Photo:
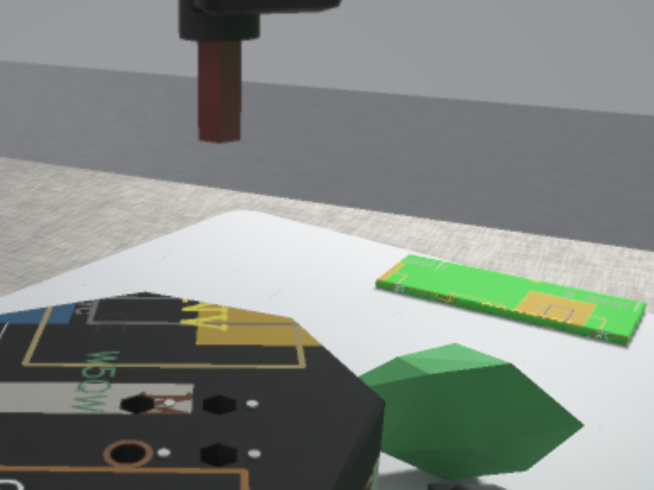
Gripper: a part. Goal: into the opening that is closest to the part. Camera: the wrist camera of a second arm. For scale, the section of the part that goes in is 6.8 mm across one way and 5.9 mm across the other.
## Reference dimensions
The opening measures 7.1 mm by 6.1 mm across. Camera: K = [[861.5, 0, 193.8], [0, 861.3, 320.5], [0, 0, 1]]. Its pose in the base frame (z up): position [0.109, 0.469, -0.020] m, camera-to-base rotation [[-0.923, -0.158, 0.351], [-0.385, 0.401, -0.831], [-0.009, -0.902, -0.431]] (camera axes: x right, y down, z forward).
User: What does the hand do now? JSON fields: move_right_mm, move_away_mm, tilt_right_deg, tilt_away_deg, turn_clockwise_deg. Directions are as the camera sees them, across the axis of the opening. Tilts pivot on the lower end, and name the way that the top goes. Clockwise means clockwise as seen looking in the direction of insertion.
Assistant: {"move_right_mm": 0.0, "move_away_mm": 0.0, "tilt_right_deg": 0, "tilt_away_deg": 0, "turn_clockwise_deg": 0}
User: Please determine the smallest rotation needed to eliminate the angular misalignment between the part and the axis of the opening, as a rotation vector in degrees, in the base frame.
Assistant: [0, 0, 0]
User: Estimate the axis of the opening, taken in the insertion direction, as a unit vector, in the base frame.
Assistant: [0.00, 0.00, -1.00]
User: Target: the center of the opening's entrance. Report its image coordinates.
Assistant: [218, 454]
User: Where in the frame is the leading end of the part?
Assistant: [219, 137]
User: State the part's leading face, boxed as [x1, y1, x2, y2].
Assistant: [198, 132, 240, 143]
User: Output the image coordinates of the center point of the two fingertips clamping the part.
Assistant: [225, 1]
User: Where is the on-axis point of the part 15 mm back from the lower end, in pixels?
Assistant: [219, 25]
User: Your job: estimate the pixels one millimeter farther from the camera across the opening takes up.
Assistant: 3.4
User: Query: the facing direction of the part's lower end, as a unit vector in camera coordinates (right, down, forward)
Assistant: [0.01, 0.90, 0.43]
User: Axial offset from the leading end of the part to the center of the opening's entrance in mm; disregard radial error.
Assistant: 53.3 mm
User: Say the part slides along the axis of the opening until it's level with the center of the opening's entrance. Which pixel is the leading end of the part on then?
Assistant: [218, 454]
